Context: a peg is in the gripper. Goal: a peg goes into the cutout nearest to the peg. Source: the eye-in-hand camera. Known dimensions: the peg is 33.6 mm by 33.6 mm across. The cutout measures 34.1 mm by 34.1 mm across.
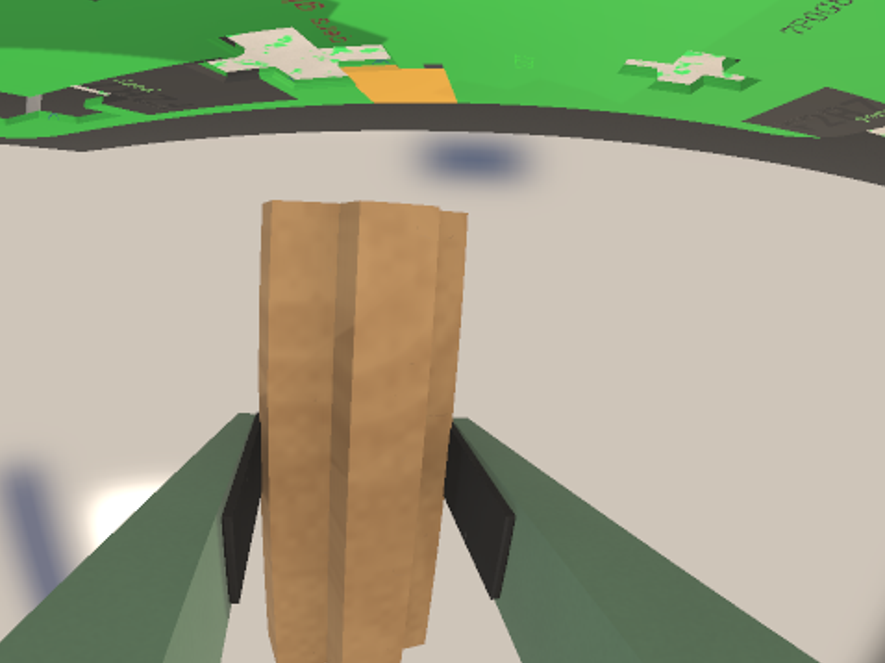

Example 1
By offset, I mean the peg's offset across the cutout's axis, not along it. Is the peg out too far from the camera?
No

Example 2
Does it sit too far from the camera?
No.

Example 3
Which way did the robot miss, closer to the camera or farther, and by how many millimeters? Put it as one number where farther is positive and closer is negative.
-2 mm

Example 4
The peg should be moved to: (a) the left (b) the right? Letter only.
a

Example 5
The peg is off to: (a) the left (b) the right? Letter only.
b

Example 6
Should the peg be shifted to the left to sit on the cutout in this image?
Yes
